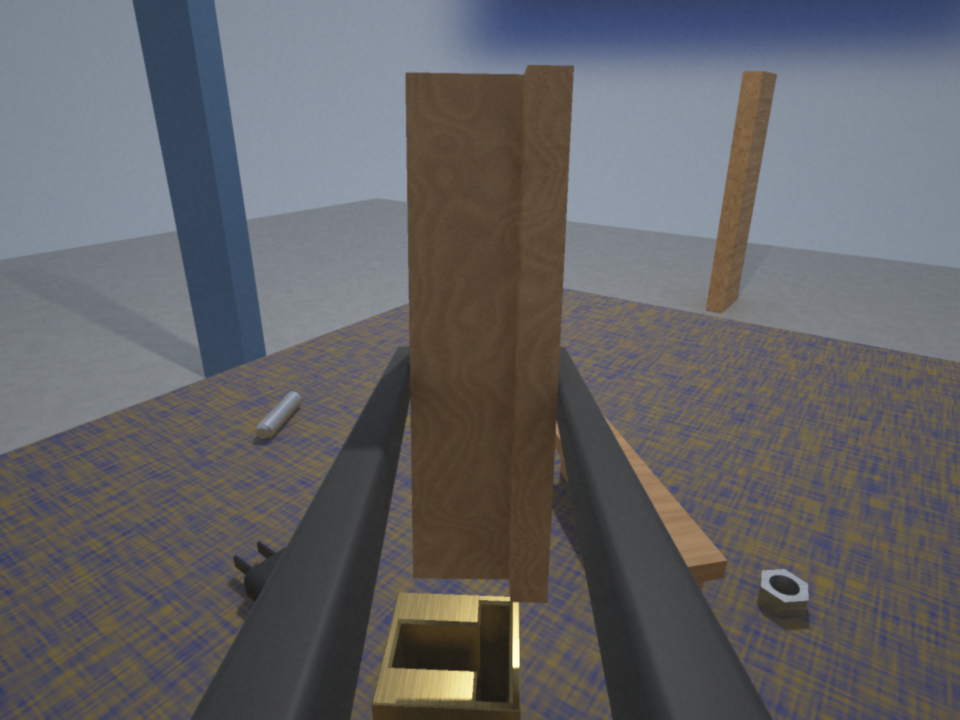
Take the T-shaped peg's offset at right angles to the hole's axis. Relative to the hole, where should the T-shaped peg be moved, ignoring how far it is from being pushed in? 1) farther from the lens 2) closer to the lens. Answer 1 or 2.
1

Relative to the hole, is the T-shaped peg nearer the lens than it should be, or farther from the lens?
Nearer

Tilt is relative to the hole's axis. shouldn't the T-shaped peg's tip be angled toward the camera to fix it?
no

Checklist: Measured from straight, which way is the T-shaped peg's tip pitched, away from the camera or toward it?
The tip is pitched 8° toward the camera.

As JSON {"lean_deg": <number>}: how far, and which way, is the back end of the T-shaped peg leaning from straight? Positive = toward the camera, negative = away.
{"lean_deg": -8}

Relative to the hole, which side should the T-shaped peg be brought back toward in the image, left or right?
Left

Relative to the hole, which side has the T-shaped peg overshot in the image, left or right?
Right

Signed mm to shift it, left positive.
8 mm

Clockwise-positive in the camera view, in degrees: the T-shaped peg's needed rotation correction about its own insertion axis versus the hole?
3°

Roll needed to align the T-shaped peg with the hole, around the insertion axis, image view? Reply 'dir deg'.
cw 3
